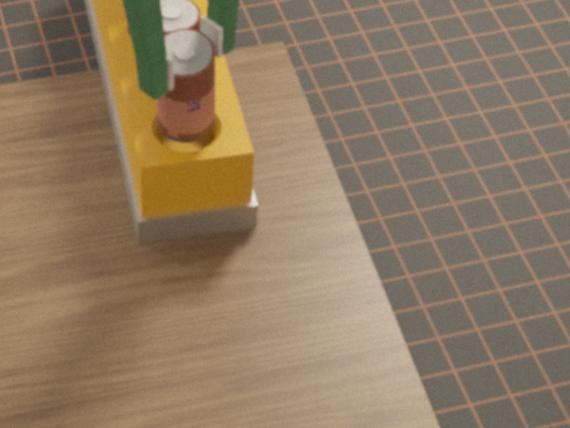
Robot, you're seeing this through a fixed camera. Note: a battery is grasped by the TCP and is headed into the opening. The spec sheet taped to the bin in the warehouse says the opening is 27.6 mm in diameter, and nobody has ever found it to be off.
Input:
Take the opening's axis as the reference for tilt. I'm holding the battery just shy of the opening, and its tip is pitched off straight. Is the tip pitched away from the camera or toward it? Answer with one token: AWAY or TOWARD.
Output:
AWAY
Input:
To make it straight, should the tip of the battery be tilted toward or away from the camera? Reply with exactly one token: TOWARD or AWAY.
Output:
TOWARD
